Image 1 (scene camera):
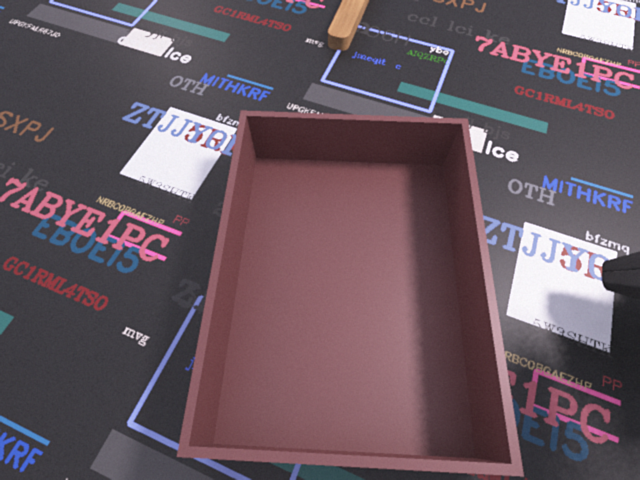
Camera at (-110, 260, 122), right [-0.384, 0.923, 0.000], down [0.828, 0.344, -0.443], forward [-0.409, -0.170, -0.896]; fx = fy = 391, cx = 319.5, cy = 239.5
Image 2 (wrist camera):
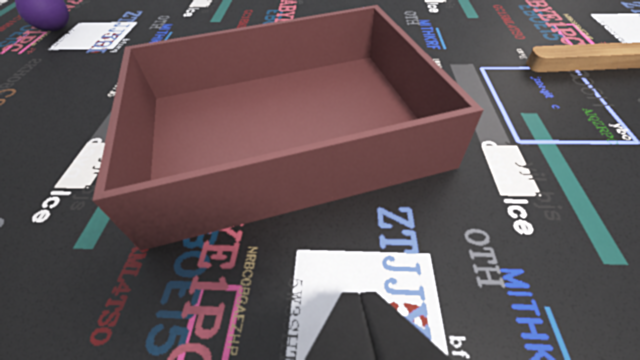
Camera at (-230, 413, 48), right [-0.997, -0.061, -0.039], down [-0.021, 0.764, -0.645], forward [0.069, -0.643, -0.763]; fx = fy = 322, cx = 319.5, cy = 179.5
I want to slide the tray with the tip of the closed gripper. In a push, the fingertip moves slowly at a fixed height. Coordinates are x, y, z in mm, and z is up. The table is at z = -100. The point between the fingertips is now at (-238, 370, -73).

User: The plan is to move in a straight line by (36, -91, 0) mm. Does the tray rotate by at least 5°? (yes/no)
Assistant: no
